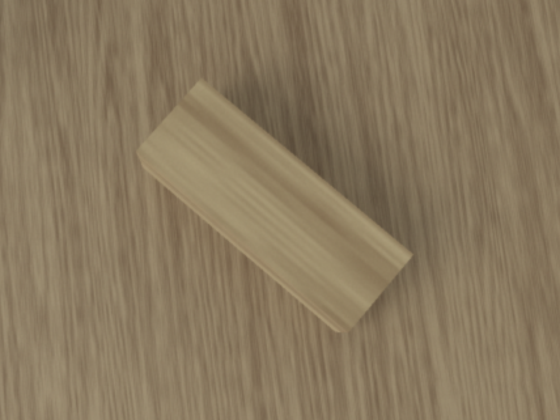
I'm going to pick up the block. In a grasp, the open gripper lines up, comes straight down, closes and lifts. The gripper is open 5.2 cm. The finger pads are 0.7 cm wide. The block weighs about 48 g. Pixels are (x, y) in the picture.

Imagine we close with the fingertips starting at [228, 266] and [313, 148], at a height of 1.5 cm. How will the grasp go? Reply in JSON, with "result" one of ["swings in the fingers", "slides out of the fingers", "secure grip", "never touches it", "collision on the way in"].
{"result": "secure grip"}
